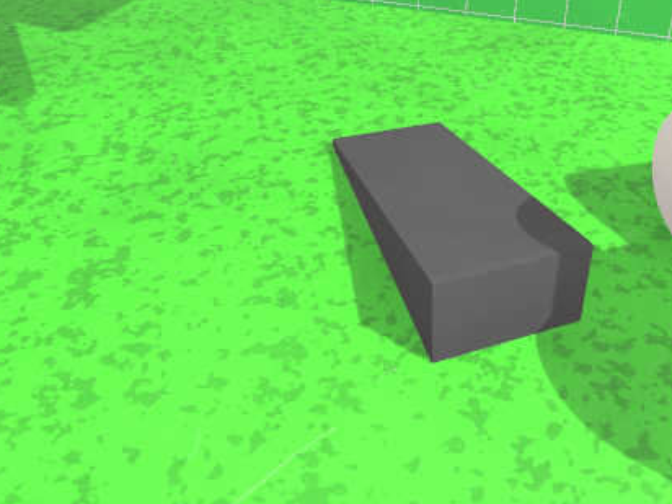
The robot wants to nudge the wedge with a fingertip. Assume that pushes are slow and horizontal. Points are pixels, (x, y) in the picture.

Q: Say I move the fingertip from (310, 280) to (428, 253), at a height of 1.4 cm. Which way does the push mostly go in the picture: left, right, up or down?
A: right

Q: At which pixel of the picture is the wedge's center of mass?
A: (452, 222)

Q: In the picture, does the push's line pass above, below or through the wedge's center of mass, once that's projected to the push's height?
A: Below it

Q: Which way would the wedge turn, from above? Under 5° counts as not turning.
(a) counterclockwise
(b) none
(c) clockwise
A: a
